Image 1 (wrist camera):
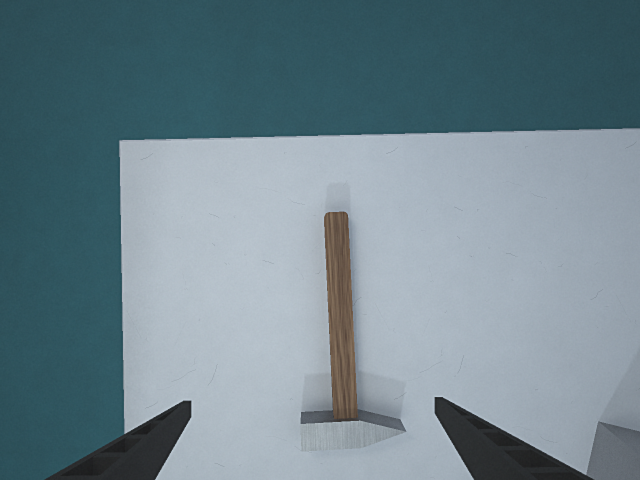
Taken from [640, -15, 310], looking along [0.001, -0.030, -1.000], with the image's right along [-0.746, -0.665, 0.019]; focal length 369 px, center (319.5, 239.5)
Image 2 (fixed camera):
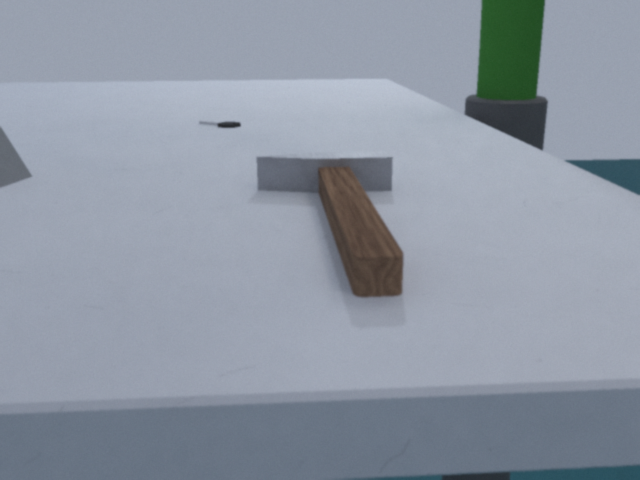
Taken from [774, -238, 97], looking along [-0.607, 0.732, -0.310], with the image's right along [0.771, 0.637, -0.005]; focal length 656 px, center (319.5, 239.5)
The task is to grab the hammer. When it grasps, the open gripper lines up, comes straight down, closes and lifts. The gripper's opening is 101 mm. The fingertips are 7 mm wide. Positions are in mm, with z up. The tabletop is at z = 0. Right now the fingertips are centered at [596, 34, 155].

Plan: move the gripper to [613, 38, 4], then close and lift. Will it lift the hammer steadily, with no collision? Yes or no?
No

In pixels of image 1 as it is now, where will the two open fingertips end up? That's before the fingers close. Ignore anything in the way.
[233, 319] and [356, 318]

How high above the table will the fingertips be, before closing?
4 mm

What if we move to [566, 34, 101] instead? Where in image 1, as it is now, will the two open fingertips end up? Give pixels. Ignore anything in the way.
[262, 402] and [442, 399]

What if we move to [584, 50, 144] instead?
[196, 442] and [423, 438]

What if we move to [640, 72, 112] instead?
[107, 372] and [299, 370]

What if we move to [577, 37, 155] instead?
[222, 444] and [464, 440]

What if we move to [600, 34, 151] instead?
[187, 397] and [424, 394]

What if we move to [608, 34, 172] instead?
[151, 407] and [425, 403]

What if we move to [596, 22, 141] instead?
[219, 374] and [442, 371]
